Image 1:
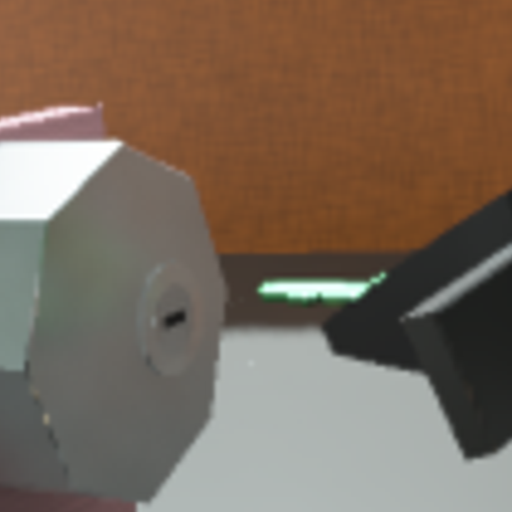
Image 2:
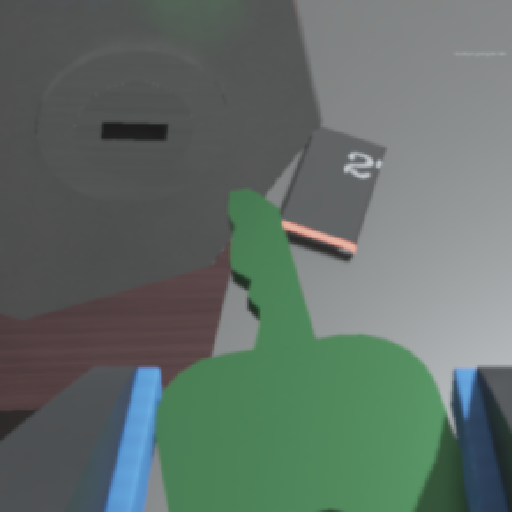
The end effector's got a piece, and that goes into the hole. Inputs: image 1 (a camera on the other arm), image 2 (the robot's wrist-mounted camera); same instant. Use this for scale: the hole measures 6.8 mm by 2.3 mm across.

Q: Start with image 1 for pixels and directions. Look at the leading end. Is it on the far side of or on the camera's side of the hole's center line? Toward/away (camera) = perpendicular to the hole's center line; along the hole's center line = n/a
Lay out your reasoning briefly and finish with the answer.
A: Image 1: leading end at (262, 293), hole at (173, 319)
Image 2: leading end at (239, 196), hole at (134, 131)
Let g be the gap along the axis, d the offset away from image 1's camera, and s the offset downward in image 1
s ≈ -5.1 mm
In image 1 it looks 15.1 mm out along the axis: 0.85 g + 0.53 d = 15.1
In image 2 it looks 8.7 mm across the axis (right is positive): 0.89 d - 0.46 s = 8.7
Solving: g = 13.3 mm, d = 7.1 mm
Final answer: far side

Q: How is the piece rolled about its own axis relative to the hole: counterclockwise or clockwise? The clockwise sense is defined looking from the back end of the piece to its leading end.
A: counterclockwise

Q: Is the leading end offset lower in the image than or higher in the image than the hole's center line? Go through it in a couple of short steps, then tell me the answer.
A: Leading end at (262, 293), hole at (173, 319)
Gap along the axis ≈ 13.4 mm
Pushed straight in, it lands at (196, 290)
Its miss has a component of 29.3 px up in the image
Scale that way ≈ 5.78 px/mm
Offset = 29.3 / 5.78 = 5.1 mm
Final answer: higher

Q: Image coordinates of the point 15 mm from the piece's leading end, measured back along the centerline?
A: (340, 296)

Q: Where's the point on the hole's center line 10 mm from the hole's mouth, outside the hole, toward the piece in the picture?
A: (223, 321)

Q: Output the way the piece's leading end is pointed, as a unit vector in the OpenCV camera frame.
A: [-0.94, -0.04, 0.35]

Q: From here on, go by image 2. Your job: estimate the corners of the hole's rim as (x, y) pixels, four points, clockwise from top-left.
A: (102, 121), (168, 123), (166, 141), (100, 139)

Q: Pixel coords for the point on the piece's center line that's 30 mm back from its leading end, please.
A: (306, 449)

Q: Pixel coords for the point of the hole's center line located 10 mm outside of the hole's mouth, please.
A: (147, 197)

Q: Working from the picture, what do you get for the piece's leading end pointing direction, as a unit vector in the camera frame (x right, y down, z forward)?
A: [-0.21, -0.79, 0.57]

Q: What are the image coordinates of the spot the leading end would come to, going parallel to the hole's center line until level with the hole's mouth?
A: (216, 108)
